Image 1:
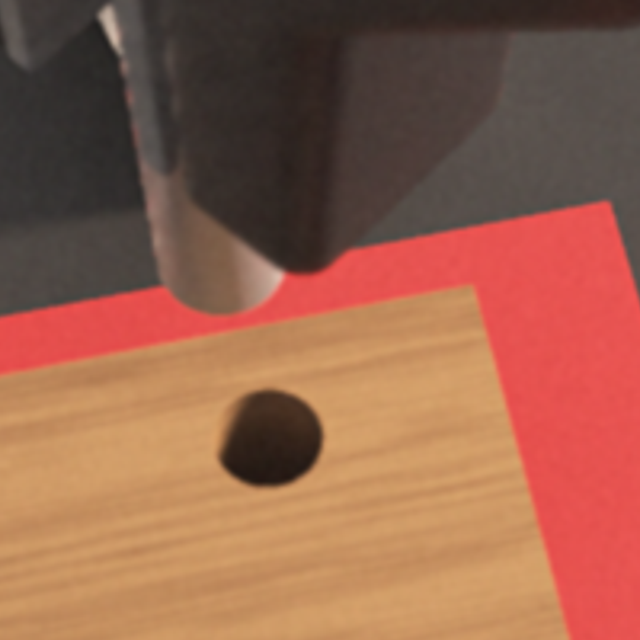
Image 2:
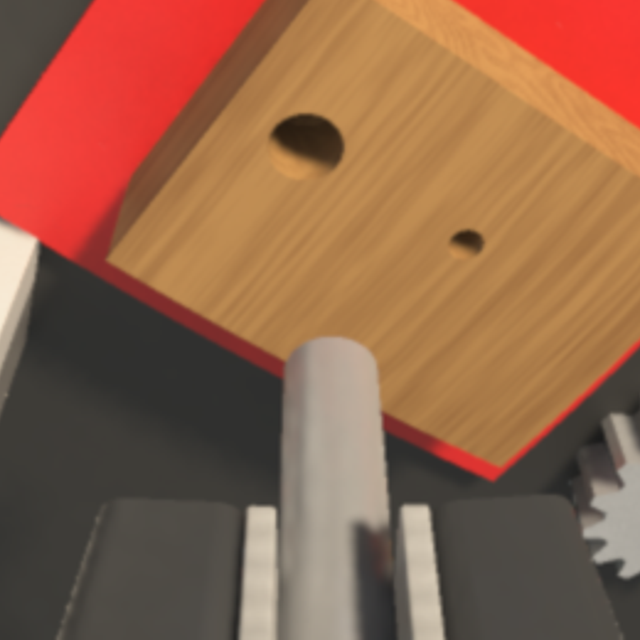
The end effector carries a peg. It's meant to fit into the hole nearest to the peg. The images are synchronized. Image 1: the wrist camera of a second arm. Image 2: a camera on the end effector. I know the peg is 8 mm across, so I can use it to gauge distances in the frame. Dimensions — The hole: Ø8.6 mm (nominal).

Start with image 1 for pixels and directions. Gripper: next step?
Move the peg 1.8 mm right and 4.5 mm away from the camera. Then push it straight in.
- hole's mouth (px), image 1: [268, 438]
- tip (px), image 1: [221, 261]
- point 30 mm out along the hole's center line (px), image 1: [244, 221]
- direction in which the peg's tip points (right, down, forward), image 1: [0.00, 0.37, 0.93]
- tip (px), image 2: [330, 371]
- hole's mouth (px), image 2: [305, 147]
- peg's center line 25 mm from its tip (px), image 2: [336, 599]
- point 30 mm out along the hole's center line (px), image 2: [304, 314]
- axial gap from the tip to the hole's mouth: 32.8 mm
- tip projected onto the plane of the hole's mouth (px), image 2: [325, 180]
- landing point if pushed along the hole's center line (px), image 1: [251, 493]
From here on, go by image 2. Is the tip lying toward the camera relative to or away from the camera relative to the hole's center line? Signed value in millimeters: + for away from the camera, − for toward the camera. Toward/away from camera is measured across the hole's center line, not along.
+4.3
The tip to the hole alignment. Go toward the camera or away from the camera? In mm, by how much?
toward, 4.3 mm
